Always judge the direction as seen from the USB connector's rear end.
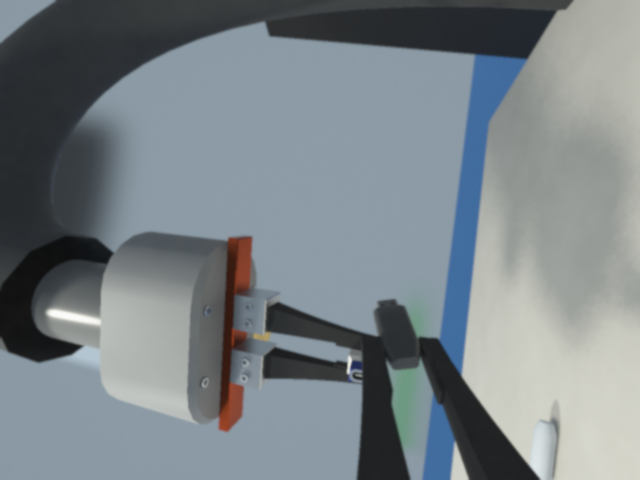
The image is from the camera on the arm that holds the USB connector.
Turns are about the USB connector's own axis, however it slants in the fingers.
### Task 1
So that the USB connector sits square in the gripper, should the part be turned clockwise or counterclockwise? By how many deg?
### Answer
Clockwise, 9 deg
